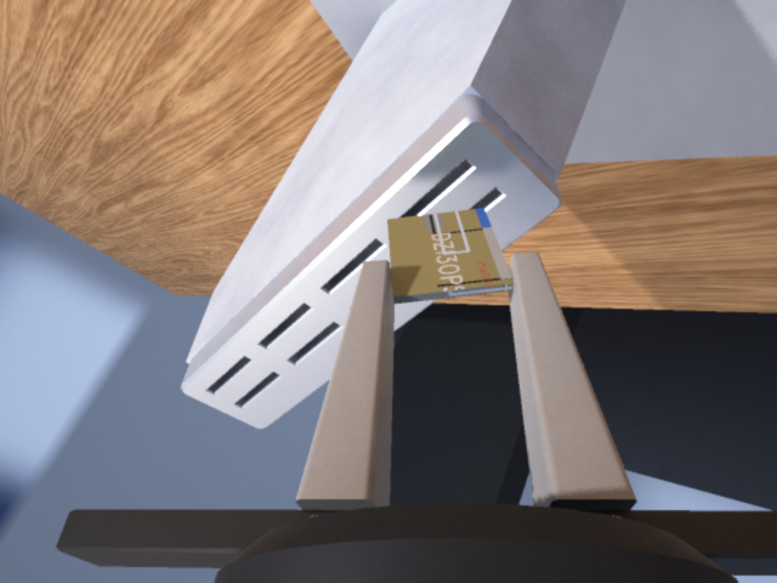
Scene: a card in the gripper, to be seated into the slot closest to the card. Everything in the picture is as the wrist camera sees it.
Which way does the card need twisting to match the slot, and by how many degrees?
Counterclockwise, 41°
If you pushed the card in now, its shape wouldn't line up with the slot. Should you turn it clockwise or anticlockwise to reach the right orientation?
Turn it anticlockwise.
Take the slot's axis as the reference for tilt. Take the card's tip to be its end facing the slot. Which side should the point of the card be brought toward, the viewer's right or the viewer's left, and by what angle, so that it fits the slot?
The viewer's right, 3°
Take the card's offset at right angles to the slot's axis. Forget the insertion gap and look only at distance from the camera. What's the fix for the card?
Move it away from the camera.
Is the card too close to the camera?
Yes.
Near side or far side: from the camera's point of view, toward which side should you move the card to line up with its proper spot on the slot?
Far side
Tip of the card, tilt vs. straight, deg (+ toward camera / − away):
-5°
